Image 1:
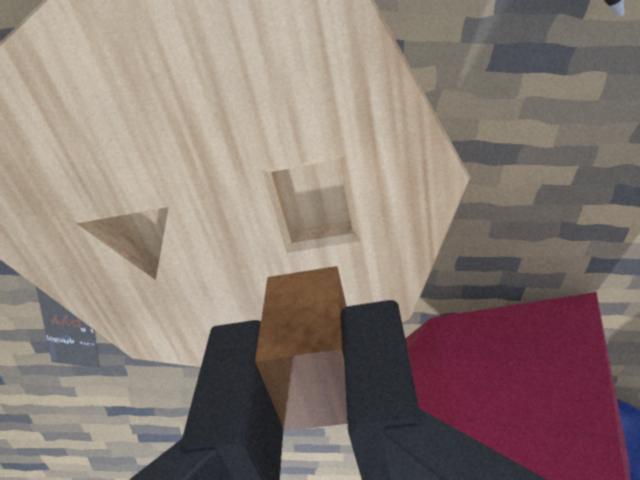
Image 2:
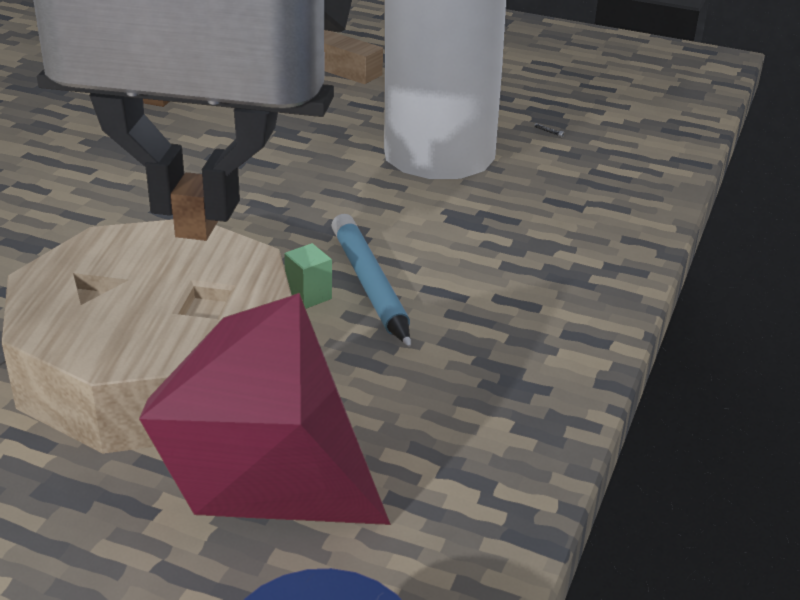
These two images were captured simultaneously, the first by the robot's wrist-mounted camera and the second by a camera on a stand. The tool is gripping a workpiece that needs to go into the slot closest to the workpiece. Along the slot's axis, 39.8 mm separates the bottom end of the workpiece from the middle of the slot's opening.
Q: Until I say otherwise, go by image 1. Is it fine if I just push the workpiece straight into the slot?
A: Yes. It's lined up and straight, so guide it straight in.
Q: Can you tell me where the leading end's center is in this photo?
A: (312,307)
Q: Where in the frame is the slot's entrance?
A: (313,207)
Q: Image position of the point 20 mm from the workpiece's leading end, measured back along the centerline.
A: (311,384)
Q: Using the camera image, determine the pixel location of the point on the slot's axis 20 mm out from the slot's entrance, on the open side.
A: (312,249)
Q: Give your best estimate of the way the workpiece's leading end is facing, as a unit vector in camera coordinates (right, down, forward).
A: [0.00, -0.57, 0.82]
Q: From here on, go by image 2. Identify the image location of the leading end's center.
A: (197,227)
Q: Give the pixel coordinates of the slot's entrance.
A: (204,299)
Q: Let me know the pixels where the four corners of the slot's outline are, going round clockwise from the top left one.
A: (193,282), (231,287), (216,316), (176,311)
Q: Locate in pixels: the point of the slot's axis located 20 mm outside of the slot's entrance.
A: (201,263)
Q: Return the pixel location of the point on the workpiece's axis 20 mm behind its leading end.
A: (194,188)
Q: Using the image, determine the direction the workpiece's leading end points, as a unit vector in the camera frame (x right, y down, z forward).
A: [-0.03, 0.82, 0.57]
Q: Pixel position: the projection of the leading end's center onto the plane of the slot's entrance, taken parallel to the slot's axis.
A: (204,300)
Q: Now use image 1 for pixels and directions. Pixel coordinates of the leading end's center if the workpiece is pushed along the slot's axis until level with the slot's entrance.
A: (314,210)
